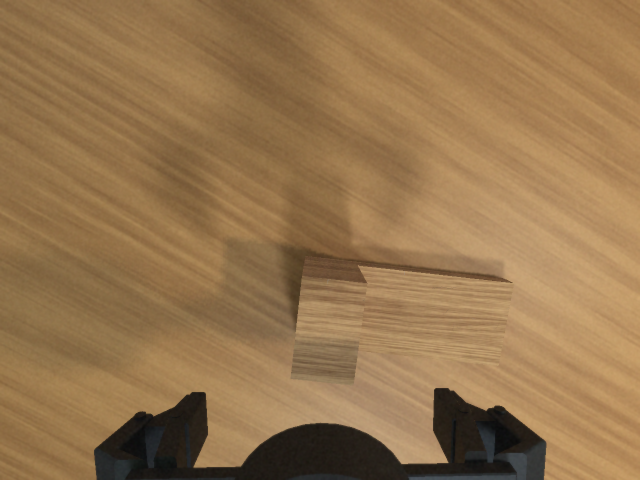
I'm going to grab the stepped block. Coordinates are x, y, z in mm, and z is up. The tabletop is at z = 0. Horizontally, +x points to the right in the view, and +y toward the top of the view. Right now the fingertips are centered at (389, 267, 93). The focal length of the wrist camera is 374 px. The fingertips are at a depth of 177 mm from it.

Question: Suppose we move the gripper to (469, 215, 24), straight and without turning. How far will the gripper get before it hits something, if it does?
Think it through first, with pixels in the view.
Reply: Path of the gripper's tip: (320, 411) to (438, 423)
Height above the table: 93 mm to 24 mm
Nothing is in the way.
Answer: All the way

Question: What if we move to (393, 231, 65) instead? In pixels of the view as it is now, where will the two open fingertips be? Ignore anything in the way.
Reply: (231, 444) and (423, 440)

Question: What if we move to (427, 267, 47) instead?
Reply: (293, 367) and (473, 364)
